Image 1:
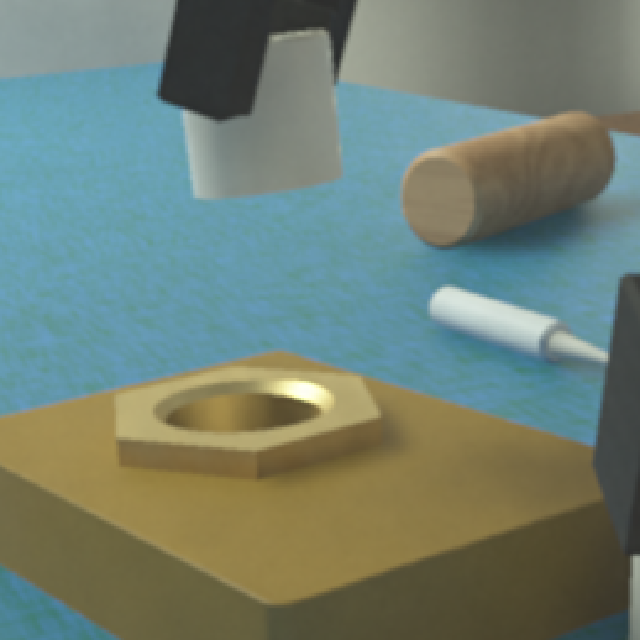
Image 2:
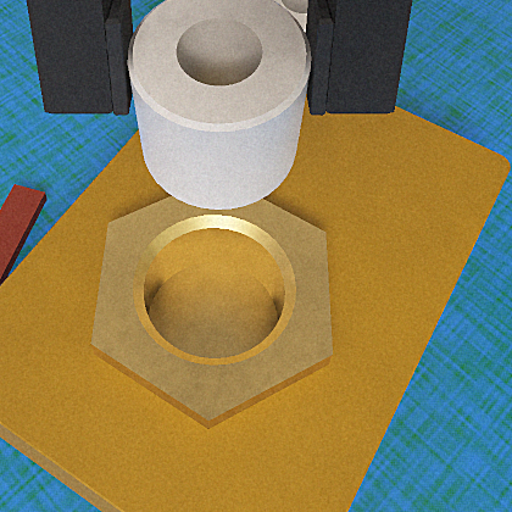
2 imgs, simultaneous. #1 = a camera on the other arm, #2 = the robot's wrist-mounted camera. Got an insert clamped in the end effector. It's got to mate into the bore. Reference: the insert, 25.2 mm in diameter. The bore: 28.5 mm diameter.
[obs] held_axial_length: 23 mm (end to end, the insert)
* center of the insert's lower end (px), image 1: (268, 185)
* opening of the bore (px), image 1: (243, 405)
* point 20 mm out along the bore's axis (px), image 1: (236, 294)
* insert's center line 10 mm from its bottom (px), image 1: (261, 123)
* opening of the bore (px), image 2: (214, 285)
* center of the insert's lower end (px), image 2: (219, 140)
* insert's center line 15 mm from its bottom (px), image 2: (219, 85)
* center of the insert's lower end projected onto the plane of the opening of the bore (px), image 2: (214, 253)
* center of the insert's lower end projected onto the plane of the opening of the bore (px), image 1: (280, 407)
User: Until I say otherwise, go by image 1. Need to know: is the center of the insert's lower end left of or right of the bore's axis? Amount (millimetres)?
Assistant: right, 7 mm
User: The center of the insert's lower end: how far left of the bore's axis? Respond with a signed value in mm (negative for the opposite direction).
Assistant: -7
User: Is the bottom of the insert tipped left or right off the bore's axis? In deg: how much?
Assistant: right, 4°
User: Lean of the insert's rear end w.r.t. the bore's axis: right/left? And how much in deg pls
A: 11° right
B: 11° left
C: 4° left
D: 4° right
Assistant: C
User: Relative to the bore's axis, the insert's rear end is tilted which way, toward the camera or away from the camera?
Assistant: away
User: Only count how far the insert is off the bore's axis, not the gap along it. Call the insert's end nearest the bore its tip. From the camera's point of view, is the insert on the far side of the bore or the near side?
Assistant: The near side
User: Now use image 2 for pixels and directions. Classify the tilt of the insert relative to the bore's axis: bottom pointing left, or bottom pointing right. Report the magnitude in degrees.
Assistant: right, 1°
